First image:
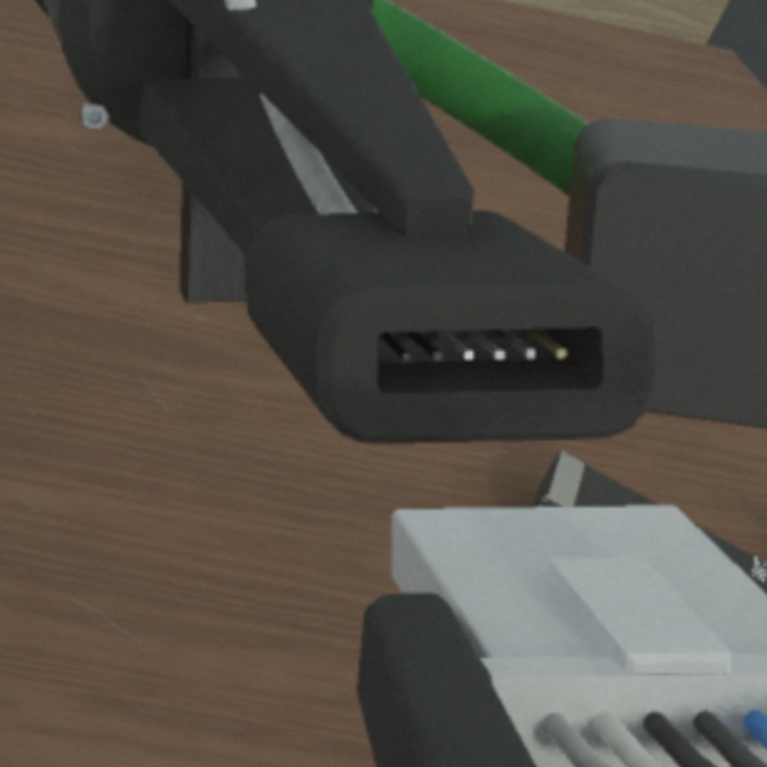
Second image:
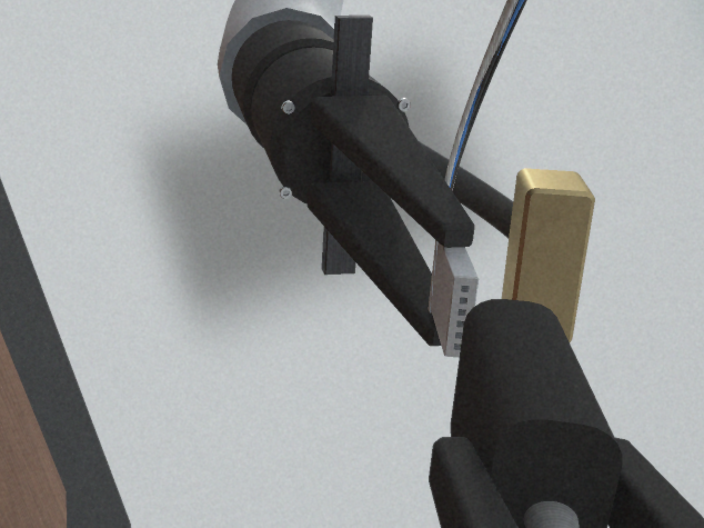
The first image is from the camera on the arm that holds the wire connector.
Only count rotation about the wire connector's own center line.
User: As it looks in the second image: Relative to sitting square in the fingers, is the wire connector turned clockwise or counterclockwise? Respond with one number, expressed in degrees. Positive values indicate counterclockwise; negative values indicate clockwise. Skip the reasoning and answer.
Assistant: 0

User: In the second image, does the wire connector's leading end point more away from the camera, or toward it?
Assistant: Toward
